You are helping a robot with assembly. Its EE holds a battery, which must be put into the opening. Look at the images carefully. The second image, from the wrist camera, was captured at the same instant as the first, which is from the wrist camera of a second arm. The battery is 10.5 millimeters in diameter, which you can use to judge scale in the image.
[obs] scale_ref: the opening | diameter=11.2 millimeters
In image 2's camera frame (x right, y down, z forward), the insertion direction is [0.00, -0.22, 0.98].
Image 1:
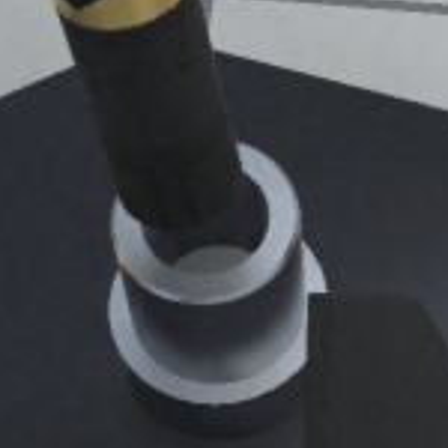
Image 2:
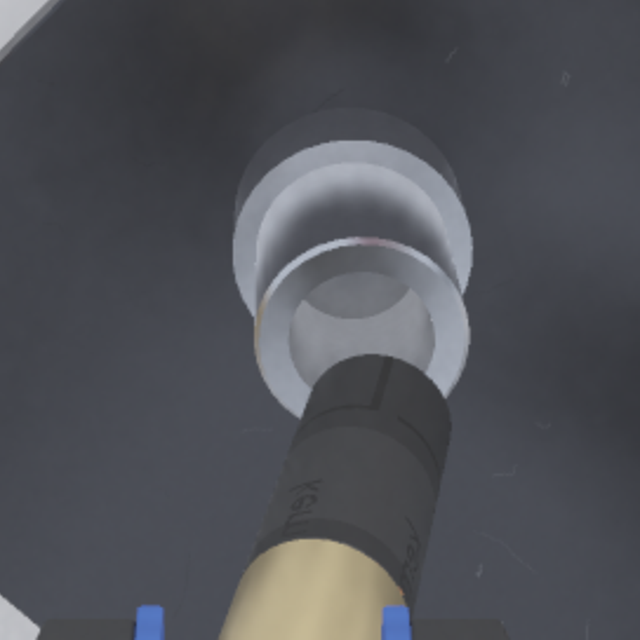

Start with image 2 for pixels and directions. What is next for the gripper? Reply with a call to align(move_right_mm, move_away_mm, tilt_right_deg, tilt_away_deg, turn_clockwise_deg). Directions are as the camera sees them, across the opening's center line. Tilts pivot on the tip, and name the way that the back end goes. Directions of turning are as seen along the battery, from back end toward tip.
align(-0.6, -1.9, 11, 0, 0)
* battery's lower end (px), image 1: [181, 182]
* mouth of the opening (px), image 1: [205, 217]
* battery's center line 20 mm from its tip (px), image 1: [132, 17]
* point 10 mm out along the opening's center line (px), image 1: [196, 159]
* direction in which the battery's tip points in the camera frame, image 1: [0.09, 0.63, 0.77]
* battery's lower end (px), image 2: [379, 418]
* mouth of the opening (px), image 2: [361, 340]
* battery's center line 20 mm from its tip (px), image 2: [333, 577]
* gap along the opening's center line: 0.0089 m
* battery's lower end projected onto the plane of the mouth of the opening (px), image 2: [372, 362]
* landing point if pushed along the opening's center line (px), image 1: [189, 233]
